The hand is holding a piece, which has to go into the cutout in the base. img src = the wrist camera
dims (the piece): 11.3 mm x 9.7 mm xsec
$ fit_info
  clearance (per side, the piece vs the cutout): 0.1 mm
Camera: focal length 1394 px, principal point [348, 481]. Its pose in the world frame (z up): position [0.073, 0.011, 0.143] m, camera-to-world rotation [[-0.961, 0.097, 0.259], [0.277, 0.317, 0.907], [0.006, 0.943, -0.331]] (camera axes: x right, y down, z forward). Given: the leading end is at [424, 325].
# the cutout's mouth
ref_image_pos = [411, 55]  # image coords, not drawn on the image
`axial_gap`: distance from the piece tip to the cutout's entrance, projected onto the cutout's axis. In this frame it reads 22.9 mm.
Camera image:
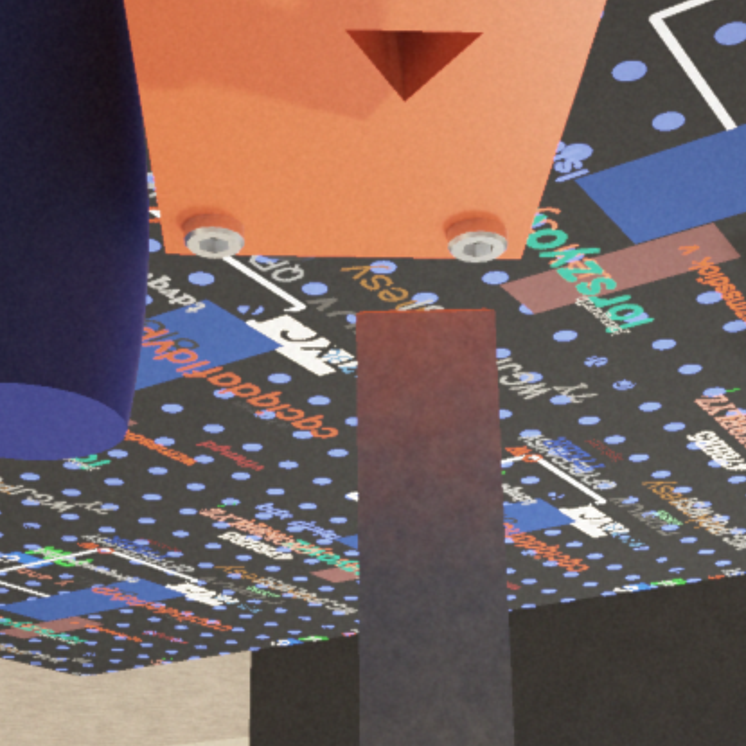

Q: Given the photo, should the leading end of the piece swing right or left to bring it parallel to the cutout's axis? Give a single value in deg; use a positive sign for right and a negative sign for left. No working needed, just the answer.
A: 0

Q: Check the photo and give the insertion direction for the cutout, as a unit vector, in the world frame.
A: [0.00, 0.00, -1.00]

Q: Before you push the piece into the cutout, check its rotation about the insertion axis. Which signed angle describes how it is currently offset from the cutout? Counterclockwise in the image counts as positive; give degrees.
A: +4°

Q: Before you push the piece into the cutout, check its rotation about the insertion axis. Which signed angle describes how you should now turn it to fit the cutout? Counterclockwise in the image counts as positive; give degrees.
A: -4°

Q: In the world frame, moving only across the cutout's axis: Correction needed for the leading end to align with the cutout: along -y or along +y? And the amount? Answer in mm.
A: -y, 5 mm

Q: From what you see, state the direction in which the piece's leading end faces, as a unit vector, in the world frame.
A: [0.00, 0.00, -1.00]

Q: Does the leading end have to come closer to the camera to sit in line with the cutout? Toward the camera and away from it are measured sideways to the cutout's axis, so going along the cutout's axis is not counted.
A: Yes

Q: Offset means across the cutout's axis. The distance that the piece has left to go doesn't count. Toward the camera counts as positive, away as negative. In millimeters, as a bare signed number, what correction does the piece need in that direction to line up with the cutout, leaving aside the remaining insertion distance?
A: 5

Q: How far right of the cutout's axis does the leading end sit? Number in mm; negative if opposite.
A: 1

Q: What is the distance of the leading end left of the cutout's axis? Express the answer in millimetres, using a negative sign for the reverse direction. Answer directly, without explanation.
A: -1

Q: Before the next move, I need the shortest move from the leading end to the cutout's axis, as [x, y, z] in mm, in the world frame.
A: [-0.6, -5.2, 0.0]
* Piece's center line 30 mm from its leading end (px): [433, 681]
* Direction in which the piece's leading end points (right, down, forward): [-0.01, -0.94, 0.33]
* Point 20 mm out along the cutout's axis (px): [416, 264]
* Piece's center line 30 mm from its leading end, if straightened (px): [433, 681]
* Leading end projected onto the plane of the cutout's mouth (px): [418, 92]
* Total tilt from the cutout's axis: 0°
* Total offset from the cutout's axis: 5 mm
